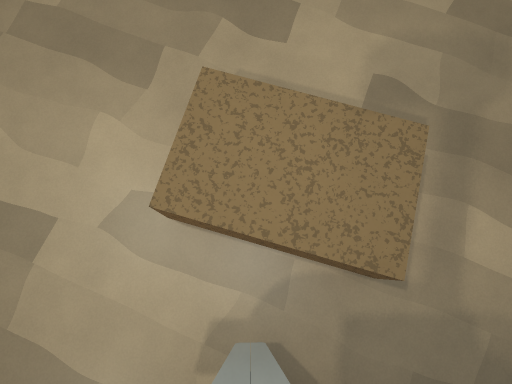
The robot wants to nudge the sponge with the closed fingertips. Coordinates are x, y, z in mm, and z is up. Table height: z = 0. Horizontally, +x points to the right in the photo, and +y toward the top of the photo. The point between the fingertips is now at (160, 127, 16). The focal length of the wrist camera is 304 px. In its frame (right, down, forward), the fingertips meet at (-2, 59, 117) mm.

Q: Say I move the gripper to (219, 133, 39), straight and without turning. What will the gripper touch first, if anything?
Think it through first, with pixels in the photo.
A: Path of the gripper's tip: (250, 345) to (435, 342)
Height above the table: 16 mm to 39 mm
Nothing is in the way.
Answer: Nothing

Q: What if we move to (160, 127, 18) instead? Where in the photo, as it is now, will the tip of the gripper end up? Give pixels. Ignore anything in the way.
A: (250, 346)

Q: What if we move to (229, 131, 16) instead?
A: (427, 334)
